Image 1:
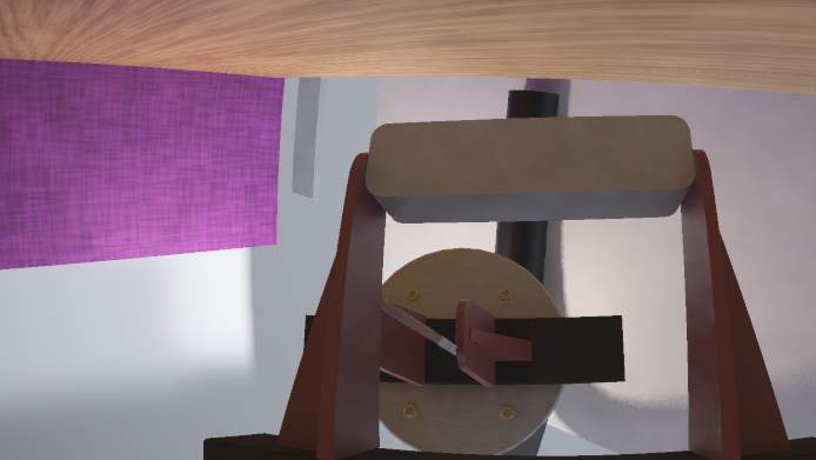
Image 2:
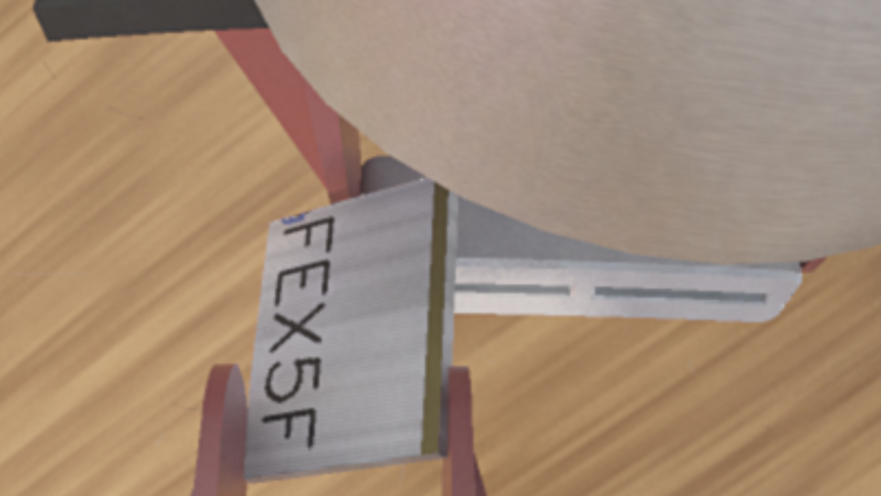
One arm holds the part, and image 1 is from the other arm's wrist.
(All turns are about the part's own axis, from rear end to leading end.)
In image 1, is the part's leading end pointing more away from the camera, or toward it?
Toward
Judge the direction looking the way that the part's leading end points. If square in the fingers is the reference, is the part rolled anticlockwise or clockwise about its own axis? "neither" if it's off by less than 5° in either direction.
Anticlockwise
